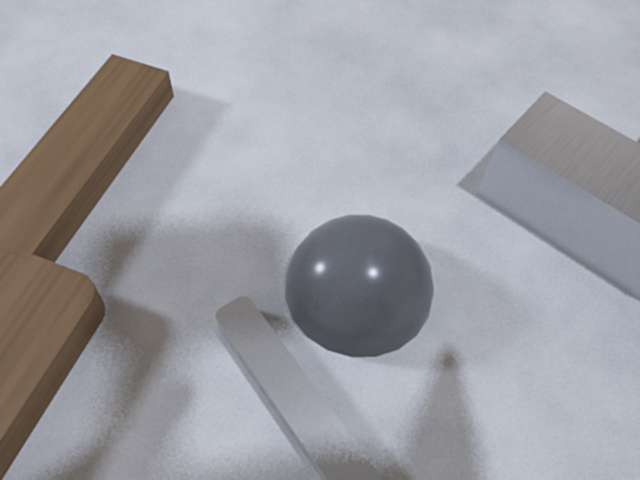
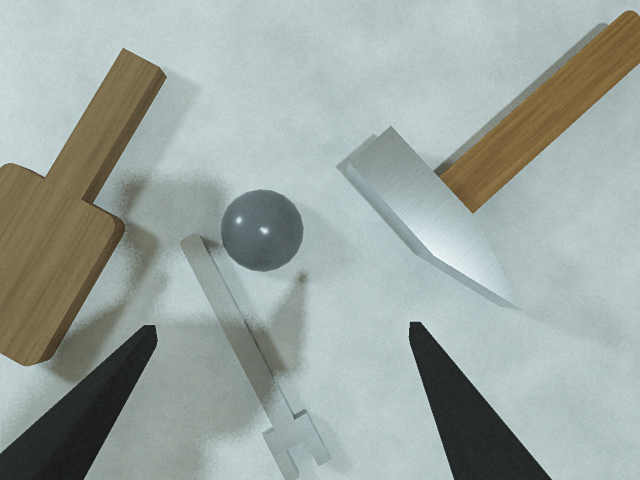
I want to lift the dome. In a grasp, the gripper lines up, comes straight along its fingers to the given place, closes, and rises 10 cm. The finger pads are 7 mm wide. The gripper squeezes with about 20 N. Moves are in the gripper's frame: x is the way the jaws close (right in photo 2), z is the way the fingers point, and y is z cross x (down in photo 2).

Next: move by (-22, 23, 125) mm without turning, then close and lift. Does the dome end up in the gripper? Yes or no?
No
